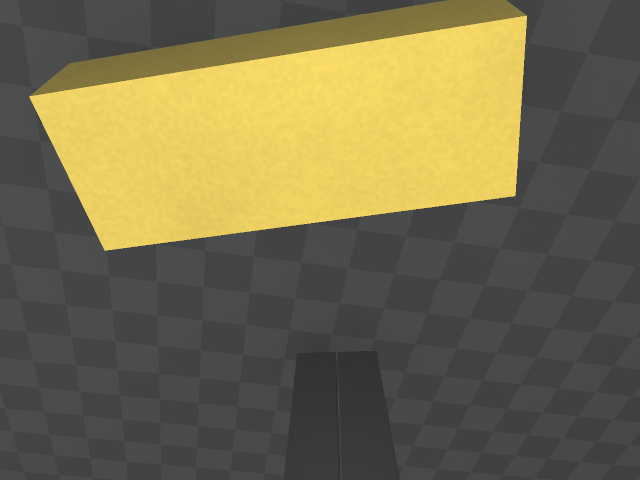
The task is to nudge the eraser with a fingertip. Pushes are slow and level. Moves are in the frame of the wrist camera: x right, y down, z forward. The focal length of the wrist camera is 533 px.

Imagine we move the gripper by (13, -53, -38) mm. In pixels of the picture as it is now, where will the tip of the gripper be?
(452, 10)

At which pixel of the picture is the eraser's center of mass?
(289, 128)

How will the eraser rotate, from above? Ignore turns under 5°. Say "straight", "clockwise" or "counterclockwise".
counterclockwise
